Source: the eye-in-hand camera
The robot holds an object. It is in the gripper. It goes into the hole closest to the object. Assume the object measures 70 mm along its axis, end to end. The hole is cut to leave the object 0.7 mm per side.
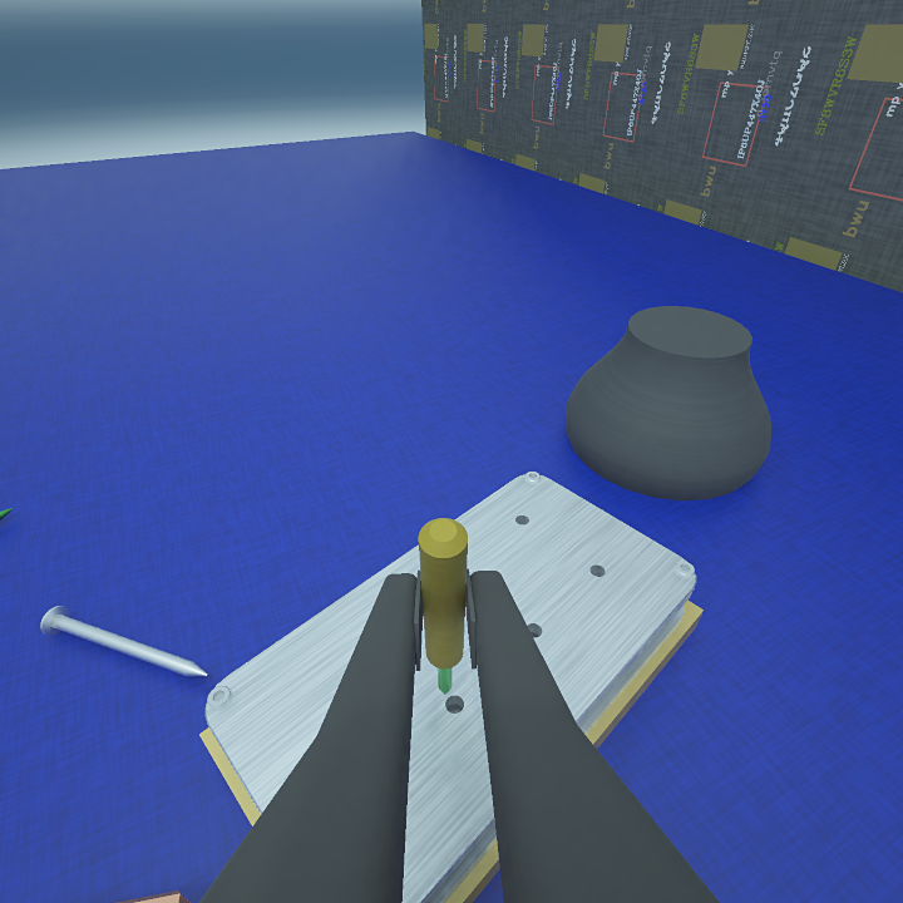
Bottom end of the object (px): (445,693)
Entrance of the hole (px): (454,704)
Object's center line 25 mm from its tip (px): (444,649)
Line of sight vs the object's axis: 22 degrees
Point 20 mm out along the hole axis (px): (454,662)
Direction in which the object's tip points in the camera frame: [0.00, 0.71, 0.70]
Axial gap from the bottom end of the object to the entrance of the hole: 3.5 mm
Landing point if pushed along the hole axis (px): (445,700)
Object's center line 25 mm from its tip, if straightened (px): (443,638)
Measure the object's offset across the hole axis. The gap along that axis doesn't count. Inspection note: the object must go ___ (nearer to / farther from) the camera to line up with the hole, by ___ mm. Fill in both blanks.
Nearer to, 1.2 mm
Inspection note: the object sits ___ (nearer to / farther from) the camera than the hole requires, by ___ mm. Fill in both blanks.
Farther from, 1.2 mm
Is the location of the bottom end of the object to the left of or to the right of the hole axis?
Left
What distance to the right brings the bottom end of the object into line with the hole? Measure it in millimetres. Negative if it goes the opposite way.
+2.5
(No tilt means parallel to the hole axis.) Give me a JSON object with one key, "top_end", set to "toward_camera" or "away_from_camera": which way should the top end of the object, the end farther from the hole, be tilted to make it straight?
{"top_end": "away_from_camera"}
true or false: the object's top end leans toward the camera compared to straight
true
